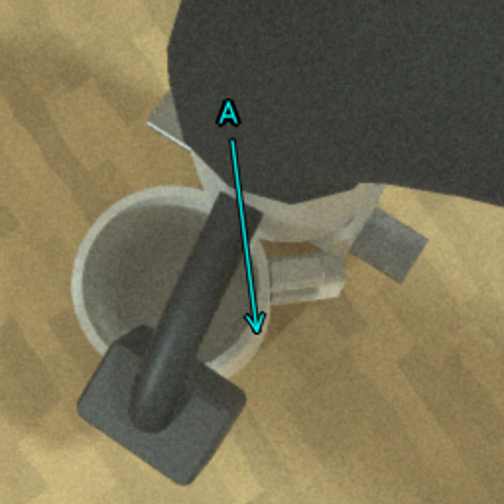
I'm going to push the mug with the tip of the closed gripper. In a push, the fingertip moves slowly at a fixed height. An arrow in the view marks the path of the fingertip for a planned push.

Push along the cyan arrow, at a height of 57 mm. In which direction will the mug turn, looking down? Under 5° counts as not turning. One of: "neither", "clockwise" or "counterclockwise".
clockwise

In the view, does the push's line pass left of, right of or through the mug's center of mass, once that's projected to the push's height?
Right of it

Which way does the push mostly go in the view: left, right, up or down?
down

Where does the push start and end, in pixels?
From (232, 140) to (256, 330)
